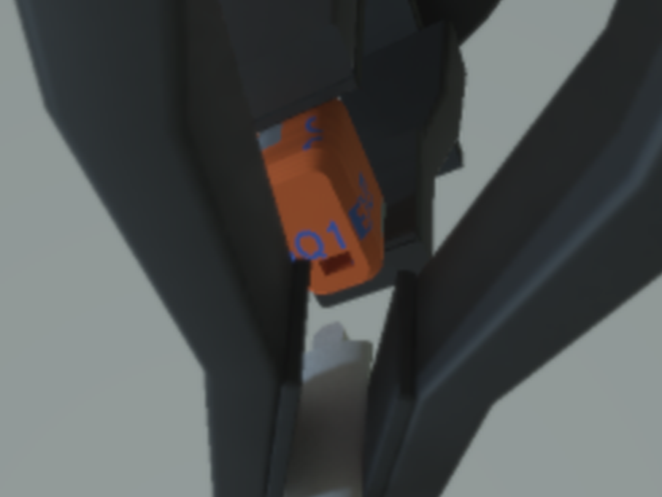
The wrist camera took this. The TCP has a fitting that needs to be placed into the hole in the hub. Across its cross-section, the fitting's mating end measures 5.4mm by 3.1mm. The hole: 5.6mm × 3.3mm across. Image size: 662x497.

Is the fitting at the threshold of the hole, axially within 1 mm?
No
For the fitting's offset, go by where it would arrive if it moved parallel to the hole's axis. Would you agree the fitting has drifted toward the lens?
No
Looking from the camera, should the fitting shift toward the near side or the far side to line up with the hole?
Near side
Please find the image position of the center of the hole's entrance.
(336, 263)
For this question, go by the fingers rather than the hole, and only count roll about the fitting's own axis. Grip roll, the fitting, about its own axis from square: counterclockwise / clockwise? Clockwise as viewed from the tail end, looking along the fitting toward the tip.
Counterclockwise
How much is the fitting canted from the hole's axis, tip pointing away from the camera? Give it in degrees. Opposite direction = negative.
0
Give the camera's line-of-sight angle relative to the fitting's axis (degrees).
44 degrees
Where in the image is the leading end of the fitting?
(332, 326)
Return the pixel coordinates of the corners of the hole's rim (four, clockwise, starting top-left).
(317, 261), (348, 250), (355, 265), (325, 276)
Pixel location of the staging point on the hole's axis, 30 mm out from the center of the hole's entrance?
(327, 400)
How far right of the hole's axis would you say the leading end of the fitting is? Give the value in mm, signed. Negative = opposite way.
-0.1
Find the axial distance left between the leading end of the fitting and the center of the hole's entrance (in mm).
10.6 mm
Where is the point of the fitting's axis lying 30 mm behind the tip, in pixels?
(323, 470)
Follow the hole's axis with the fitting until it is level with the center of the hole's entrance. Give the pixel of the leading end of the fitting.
(335, 281)
